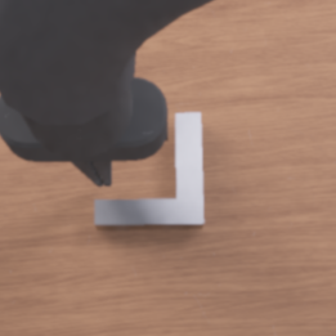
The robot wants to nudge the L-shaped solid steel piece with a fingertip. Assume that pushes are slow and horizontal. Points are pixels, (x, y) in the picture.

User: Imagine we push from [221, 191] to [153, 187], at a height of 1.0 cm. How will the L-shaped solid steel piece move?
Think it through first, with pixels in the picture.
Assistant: In the picture, it goes mostly left.
The center of mass is at [167, 188].
The push's line passes through the center of mass.
Pushing left, through the center of mass, slides it with almost no turn.
Answer: It slides along with almost no turn.
